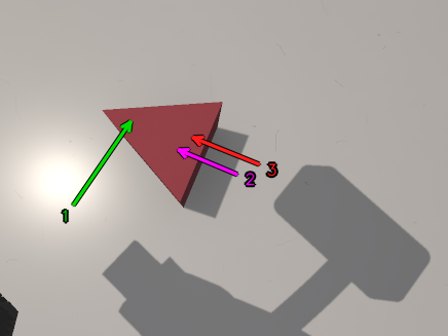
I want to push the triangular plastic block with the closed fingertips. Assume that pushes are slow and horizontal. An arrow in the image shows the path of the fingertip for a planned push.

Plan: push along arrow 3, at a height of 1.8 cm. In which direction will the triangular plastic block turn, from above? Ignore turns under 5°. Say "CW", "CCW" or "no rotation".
CCW

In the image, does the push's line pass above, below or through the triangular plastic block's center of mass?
Above it

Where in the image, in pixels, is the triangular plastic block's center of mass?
(171, 147)

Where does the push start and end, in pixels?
From (258, 164) to (193, 137)
